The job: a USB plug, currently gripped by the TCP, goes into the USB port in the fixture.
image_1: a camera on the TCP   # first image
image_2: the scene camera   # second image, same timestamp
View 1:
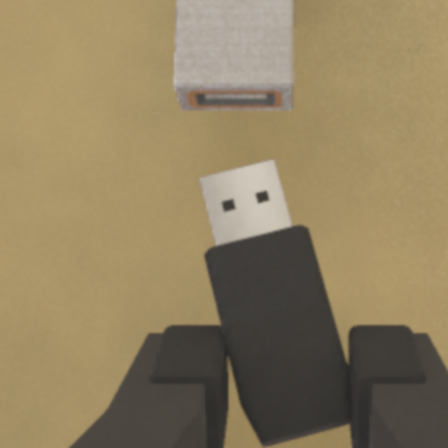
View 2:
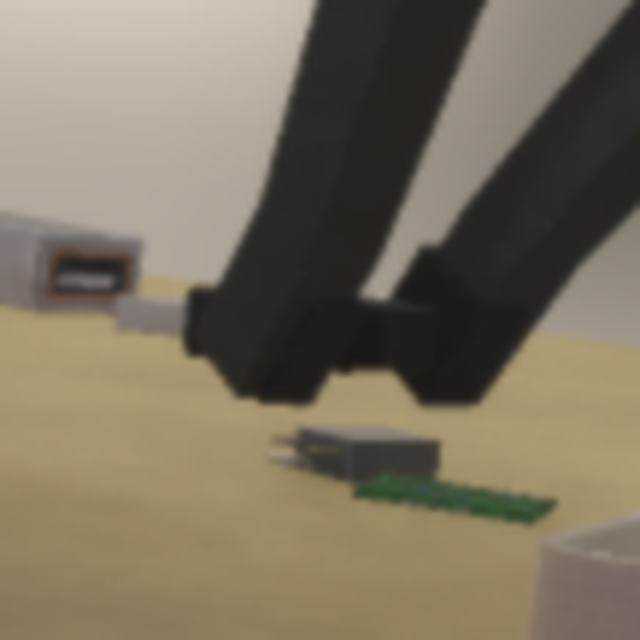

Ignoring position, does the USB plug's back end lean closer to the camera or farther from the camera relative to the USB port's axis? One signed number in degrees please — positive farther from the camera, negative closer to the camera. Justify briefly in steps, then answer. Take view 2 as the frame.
Leading end at (140, 312)
30 mm back along its center line: (335, 333)
If it were straight, that would be at (294, 347)
The difference has a component of 43.2 px farther from the camera
At about 5.87 px/mm, that's 43.2 / 5.87 = 7.4 mm
Its back end leans asin(7.4 / 30) = 14° that way, so its leading end points closer to the camera
Answer: +14

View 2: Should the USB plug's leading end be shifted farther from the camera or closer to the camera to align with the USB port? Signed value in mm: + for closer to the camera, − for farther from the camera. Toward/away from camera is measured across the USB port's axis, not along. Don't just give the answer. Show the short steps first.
View 2: leading end at (140, 312), USB port at (89, 275)
View 1: leading end at (237, 172), USB port at (235, 99)
Let g be the gap along the axis, d the offset away from view 2's camera, and s the offset downward in view 2
s ≈ 3.4 mm
In view 2 it looks 7.5 mm out along the axis: 0.64 g + 0.77 d = 7.5
In view 1 it looks 11.4 mm out along the axis: 0.93 g + 0.03 d + 0.37 s = 11.4
Solving: g = 10.9 mm, d = 0.7 mm
Answer: +0.7
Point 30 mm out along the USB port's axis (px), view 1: (232, 289)
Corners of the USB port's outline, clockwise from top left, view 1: (193, 93), (275, 93), (275, 105), (196, 105)
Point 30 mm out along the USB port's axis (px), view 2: (238, 307)
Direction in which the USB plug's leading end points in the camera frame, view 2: [-0.76, -0.05, 0.64]
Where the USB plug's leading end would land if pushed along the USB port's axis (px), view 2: (88, 301)
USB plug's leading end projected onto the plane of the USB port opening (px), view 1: (238, 107)

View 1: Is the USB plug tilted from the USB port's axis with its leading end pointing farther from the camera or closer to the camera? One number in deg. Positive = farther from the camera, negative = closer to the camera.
+4

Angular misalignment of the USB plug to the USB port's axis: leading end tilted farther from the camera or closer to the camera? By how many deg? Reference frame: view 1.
Farther, 4°
